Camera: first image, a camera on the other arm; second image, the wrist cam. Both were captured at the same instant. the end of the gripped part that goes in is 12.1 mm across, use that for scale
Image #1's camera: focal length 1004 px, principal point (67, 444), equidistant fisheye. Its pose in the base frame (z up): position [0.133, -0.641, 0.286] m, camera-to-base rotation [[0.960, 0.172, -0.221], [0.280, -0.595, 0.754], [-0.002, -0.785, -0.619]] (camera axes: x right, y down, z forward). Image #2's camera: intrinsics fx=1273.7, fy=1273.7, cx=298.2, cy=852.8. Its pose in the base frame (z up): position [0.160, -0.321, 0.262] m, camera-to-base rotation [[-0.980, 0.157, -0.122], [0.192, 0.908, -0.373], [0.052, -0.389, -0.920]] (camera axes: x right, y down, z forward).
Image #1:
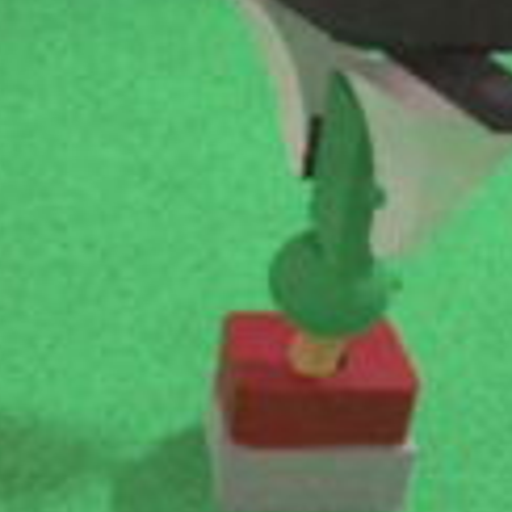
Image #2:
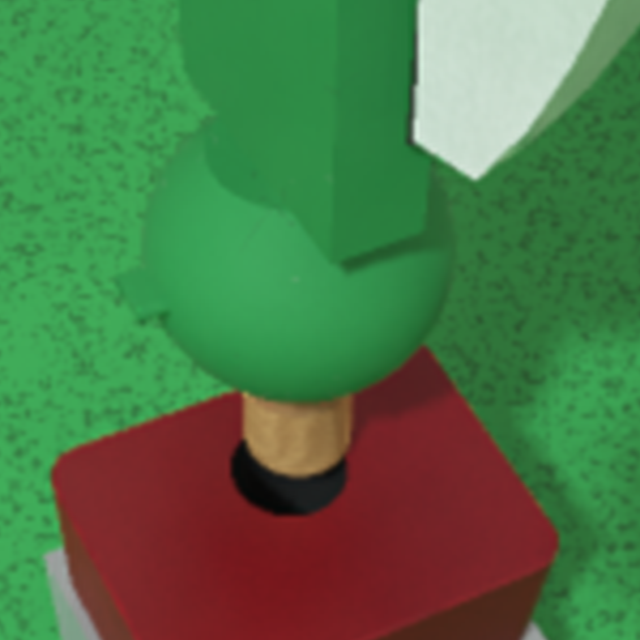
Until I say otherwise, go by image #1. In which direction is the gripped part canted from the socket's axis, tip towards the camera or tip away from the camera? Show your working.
If it were straight, the gripped part would be seen about 58° from end-on
It's seen about 54° from end-on
Its rear end leans 58 - 54 = 4° towards the camera, so its tip points away from the camera
Answer: away
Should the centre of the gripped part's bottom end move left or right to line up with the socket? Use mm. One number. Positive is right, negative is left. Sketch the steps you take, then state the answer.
Tip at (313, 362), socket at (320, 357)
Gap along the axis ≈ 0.6 mm
Pushed straight in, it lands at (313, 364)
Its miss has a component of 6.6 px left
Scale that way ≈ 3.81 px/mm
Offset = 6.6 / 3.81 = 1.7 mm
Answer: 1.7
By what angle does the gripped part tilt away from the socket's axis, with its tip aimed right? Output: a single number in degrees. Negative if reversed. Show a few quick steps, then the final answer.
Tip at (313, 362)
50 mm back along its center line: (347, 191)
If it were straight, that would be at (339, 184)
The difference has a component of 8.8 px right
At about 4.28 px/mm, that's 8.8 / 4.28 = 2.1 mm
Its rear end leans asin(2.1 / 50) = 2° that way, so its tip points left
Answer: -2
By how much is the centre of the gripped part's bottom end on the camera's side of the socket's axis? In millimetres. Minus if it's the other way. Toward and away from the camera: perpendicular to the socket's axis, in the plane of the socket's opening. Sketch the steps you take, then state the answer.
Image #1: tip at (313, 362), socket at (320, 357)
Image #2: tip at (298, 437), socket at (289, 468)
Let g be the gap along the axis, d the offset away from image #1's camera, and s the offset to the right in image #1
s ≈ -1.7 mm
In image #1 it looks -1.5 mm out along the axis: 0.85 g + 0.53 d = -1.5
In image #2 it looks 3.5 mm out along the axis: 0.64 g - 0.75 d - 0.18 s = 3.5
Solving: g = 0.6 mm, d = -3.8 mm
Answer: 3.8
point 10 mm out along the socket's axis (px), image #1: (326, 325)
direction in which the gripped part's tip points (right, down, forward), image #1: [-0.02, 0.74, 0.67]
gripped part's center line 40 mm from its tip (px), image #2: (298, 101)
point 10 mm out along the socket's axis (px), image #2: (293, 406)
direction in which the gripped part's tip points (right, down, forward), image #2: [0.00, 0.44, 0.90]
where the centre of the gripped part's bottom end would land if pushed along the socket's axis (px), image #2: (298, 441)
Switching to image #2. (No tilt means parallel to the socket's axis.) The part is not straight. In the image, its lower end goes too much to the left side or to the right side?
right
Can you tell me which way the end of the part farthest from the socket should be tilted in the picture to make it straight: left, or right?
Right
